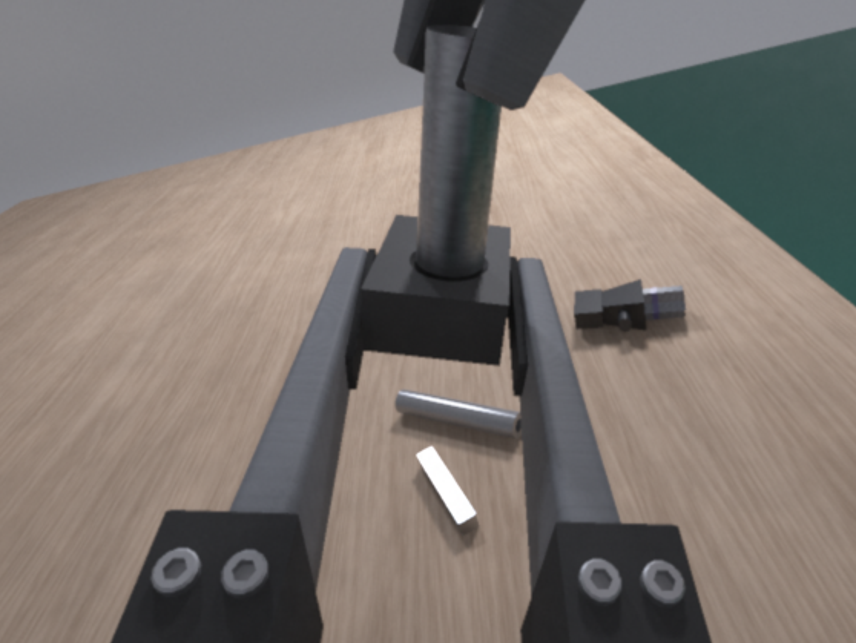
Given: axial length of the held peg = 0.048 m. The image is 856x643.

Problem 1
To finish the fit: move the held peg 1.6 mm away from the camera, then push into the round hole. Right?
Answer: Yes. It's already straight, so go ahead.
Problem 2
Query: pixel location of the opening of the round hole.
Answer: [449, 261]
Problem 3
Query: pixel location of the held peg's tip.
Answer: [450, 259]
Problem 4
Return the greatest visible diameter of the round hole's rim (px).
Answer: 69
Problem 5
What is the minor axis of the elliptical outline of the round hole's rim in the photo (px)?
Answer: 32
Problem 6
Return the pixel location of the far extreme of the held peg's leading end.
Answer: [451, 244]
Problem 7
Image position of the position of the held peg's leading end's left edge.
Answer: [415, 257]
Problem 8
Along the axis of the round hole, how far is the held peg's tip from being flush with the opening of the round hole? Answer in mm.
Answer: 1.4 mm
